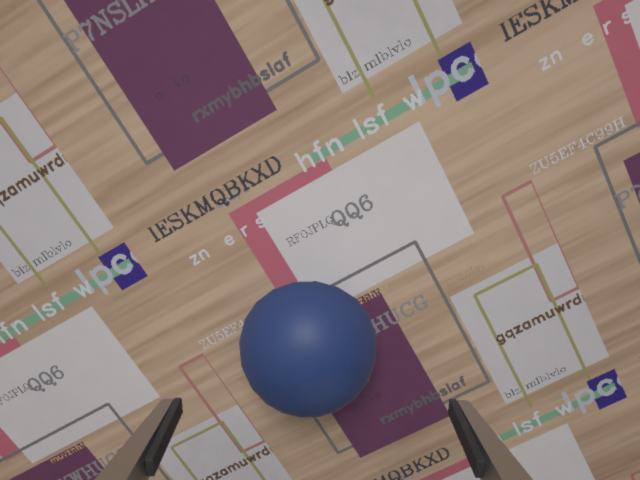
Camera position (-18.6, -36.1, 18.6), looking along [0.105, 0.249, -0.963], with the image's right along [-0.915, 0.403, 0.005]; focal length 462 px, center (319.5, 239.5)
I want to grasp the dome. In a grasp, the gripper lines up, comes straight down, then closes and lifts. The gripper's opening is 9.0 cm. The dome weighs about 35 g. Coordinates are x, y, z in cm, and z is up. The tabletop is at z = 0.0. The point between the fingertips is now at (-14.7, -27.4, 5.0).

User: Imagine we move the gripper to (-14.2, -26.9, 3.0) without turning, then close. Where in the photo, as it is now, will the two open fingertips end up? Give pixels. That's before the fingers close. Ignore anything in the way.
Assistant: (192, 386) and (426, 388)

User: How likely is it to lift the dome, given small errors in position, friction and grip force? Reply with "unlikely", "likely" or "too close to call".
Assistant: unlikely

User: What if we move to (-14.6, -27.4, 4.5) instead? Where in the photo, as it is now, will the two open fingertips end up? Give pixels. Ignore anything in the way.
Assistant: (183, 395) and (440, 396)

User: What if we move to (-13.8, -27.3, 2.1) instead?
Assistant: (185, 369) and (408, 370)

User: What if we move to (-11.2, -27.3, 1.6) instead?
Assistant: (132, 385) and (347, 386)

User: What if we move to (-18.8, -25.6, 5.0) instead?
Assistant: (316, 403) and (580, 404)

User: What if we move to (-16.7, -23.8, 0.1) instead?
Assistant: (288, 384) and (485, 385)

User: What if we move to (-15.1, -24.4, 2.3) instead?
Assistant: (245, 418) and (464, 419)
